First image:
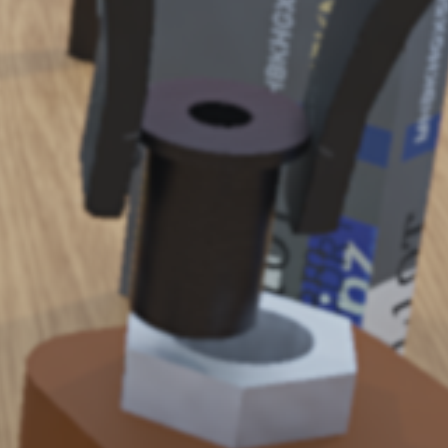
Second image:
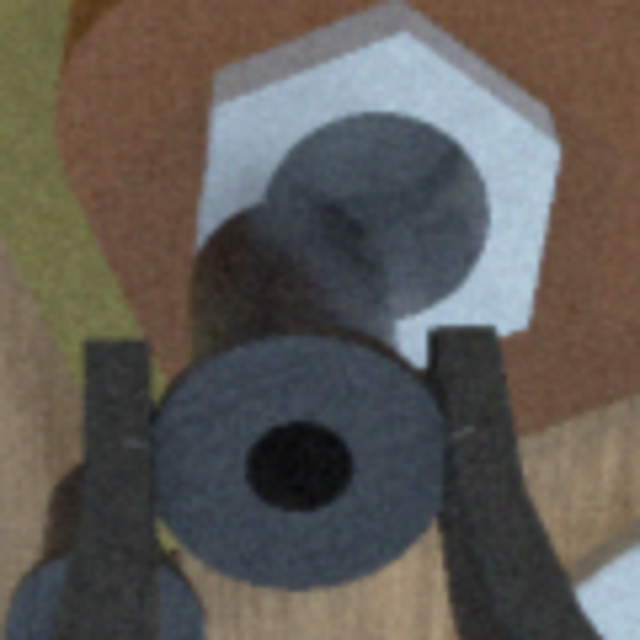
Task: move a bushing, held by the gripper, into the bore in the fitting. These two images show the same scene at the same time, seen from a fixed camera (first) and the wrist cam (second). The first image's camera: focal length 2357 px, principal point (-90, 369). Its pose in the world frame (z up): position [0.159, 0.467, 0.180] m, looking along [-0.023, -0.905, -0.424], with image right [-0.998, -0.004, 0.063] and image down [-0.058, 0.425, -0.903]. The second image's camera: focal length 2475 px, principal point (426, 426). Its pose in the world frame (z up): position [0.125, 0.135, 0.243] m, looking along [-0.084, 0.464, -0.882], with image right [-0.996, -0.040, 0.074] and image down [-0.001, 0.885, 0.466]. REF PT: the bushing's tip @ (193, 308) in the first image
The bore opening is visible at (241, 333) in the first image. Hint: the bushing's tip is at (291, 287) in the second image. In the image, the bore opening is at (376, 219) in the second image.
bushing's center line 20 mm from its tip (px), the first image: (214, 153)
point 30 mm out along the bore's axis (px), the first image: (273, 94)
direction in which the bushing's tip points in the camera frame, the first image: [-0.06, 0.86, 0.50]
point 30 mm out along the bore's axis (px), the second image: (401, 395)
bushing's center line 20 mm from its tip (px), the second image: (297, 429)
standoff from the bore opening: 4.5 mm
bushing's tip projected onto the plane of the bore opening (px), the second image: (289, 263)
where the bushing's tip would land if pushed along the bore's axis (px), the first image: (188, 343)

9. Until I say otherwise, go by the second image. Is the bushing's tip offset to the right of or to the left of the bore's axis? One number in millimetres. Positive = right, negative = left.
-7.0

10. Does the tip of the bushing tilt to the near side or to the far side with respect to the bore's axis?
near side

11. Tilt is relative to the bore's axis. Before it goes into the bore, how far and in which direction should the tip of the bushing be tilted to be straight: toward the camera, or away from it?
5° away from the camera

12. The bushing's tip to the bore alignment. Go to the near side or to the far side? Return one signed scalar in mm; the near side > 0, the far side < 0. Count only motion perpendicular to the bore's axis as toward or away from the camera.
+3.0

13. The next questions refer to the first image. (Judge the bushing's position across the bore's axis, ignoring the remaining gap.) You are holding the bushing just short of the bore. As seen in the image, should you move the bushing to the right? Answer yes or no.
Yes

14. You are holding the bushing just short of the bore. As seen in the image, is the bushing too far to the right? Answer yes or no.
No
